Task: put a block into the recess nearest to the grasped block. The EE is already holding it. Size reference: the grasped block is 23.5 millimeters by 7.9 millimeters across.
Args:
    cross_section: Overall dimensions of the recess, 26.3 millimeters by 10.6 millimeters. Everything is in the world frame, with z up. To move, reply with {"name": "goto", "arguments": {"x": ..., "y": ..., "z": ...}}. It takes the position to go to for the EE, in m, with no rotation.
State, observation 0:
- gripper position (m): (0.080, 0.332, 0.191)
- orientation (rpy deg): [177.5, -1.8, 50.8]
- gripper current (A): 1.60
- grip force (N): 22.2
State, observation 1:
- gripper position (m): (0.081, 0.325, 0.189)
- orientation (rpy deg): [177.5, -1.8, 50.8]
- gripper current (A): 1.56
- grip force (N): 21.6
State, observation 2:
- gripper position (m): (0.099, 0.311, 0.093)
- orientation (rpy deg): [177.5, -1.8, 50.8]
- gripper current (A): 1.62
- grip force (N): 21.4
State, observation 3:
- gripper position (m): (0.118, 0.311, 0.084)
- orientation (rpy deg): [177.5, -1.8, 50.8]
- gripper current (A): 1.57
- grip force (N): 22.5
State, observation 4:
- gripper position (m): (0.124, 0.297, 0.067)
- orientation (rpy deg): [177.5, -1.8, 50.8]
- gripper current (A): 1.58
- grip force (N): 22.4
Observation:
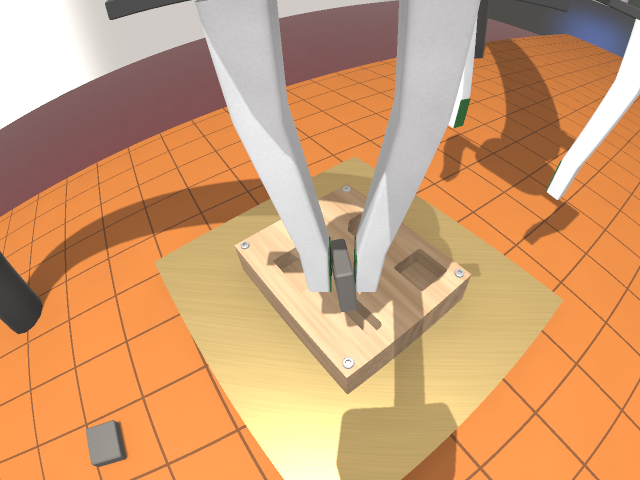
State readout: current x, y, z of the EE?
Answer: (0.124, 0.297, 0.067)

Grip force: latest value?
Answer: 22.4 N

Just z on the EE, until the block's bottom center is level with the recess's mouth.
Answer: {"name": "goto", "arguments": {"x": 0.124, "y": 0.297, "z": 0.043}}
